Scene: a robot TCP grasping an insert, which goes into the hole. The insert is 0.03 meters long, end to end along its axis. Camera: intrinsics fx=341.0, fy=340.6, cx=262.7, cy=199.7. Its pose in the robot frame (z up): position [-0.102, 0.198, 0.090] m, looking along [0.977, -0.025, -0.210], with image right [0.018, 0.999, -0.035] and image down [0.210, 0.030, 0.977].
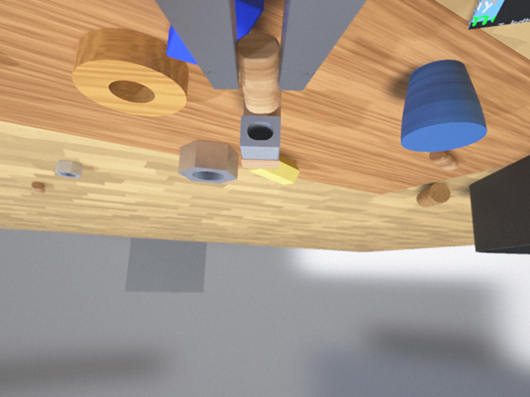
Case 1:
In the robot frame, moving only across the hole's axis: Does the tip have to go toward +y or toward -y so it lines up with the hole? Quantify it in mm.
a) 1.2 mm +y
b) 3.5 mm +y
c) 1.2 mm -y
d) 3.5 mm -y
c
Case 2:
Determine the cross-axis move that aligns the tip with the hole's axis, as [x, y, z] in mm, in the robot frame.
[0.0, -1.2, -3.8]
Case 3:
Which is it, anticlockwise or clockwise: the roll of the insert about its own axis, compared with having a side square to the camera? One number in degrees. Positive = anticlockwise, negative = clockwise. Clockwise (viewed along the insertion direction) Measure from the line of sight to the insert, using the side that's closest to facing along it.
-5
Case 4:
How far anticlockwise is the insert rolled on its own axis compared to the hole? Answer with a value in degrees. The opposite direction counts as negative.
2
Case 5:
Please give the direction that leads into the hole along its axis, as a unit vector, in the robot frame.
[1.00, -0.01, 0.00]
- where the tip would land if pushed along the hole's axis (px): (262, 139)
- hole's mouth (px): (260, 131)
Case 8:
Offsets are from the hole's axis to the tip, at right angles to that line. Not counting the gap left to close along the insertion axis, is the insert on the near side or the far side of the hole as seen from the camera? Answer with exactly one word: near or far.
near
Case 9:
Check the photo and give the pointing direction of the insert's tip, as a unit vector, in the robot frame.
[1.00, 0.02, -0.01]
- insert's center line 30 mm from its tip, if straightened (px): (261, 45)
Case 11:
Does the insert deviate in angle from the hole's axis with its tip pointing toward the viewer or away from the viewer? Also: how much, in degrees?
away, 1°
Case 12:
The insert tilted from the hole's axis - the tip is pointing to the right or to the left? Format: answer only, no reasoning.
right
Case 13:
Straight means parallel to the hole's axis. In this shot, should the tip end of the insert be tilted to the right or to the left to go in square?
It should be tilted to the left.
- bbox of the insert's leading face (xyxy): [247, 93, 277, 112]
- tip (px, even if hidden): (262, 102)
